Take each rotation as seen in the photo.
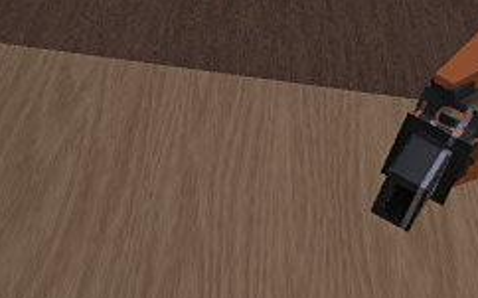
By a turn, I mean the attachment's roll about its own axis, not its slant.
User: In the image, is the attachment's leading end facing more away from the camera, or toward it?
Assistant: Toward
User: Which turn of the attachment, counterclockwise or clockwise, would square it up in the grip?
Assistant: Counterclockwise
